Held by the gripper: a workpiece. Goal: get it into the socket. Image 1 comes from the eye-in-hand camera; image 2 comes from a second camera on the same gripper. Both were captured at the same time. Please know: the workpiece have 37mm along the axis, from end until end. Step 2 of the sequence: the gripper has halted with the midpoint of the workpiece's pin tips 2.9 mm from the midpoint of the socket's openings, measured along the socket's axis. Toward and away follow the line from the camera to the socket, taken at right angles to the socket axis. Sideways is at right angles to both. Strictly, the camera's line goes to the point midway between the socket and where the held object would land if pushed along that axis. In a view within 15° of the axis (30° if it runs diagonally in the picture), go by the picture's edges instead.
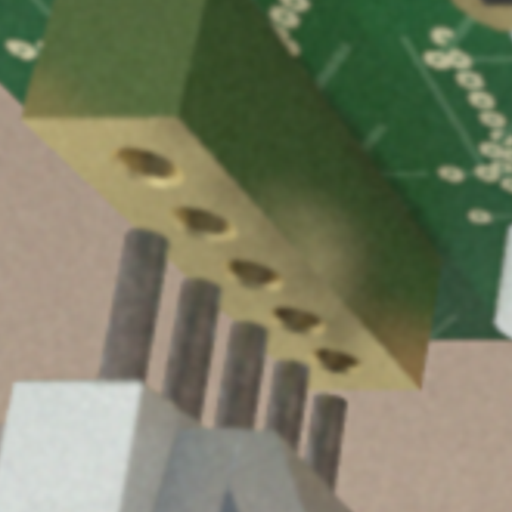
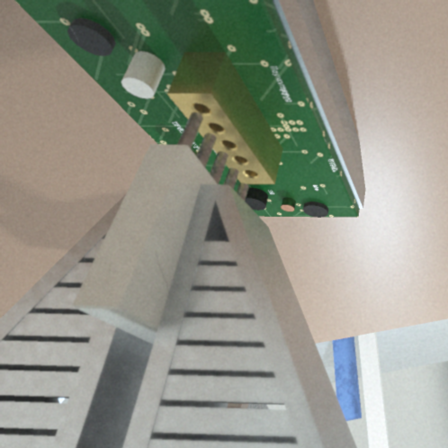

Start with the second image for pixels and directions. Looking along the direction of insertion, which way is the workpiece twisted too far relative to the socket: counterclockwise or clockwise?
clockwise
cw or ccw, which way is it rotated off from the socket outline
cw
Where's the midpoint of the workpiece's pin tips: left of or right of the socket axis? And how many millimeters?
left, 0.5 mm
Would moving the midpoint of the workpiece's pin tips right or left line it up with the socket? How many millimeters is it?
right, 0.5 mm
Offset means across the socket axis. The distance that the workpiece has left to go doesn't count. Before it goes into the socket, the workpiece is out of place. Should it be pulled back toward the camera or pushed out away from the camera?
Pushed out
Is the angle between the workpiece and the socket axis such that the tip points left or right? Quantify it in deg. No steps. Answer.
right, 2°
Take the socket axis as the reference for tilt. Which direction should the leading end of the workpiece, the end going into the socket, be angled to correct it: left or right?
left
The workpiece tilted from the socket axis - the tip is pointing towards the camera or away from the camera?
away
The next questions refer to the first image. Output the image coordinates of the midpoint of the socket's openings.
(251, 275)
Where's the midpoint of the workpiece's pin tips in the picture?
(250, 328)
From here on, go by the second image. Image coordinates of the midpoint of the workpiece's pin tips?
(223, 154)
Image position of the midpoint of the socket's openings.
(228, 145)
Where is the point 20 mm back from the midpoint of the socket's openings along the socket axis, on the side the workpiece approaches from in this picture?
(201, 233)
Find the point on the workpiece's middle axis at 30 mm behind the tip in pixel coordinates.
(170, 296)
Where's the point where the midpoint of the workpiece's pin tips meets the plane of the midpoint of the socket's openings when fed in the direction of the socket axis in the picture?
(226, 142)
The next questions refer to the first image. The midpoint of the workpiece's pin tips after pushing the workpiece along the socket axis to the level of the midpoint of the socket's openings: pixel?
(259, 283)
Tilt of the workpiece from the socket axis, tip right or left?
left
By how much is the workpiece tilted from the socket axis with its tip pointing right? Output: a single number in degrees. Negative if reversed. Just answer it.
-2
